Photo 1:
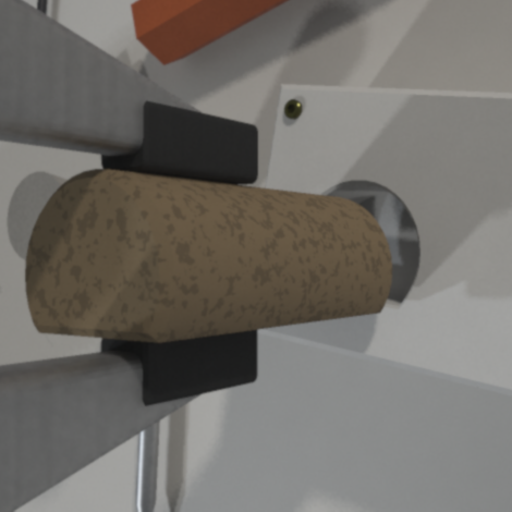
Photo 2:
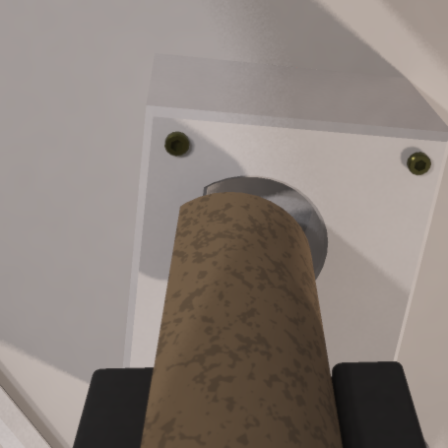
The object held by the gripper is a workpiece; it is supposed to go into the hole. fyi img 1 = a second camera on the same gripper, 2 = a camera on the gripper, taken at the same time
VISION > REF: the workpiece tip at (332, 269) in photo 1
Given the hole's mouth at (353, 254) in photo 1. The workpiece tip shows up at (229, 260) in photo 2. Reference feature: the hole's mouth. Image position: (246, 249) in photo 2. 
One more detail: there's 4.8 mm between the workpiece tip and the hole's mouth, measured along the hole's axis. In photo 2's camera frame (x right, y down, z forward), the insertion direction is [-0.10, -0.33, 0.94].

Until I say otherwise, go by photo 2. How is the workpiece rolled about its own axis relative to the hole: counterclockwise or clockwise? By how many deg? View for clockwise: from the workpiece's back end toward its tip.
Counterclockwise, 8.0 degrees

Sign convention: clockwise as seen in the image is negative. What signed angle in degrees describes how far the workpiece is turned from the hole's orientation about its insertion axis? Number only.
8.0

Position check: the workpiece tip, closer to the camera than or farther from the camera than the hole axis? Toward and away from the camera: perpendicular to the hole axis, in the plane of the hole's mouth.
Closer

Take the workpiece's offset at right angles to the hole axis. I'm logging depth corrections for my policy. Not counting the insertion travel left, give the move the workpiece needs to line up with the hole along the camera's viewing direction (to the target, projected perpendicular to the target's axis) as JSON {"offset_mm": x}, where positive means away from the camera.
{"offset_mm": 2}

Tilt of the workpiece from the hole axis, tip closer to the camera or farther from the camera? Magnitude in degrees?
Farther, 0.5 degrees

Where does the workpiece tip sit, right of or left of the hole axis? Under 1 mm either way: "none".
Left

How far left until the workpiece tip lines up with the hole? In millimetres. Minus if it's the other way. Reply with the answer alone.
-3

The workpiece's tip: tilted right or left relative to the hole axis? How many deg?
Right, 3.8 degrees
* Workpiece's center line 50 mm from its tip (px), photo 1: (118, 275)
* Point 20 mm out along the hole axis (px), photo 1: (290, 246)
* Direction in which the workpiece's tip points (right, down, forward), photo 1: [0.49, 0.00, 0.87]
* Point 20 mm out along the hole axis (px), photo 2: (256, 328)
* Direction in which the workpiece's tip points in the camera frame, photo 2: [-0.03, -0.33, 0.94]
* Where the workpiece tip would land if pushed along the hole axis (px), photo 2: (228, 243)
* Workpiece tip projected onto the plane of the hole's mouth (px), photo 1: (346, 270)

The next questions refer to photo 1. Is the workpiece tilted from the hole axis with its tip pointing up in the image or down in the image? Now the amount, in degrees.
Up, 3.9 degrees

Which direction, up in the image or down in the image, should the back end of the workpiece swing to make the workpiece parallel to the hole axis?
Up
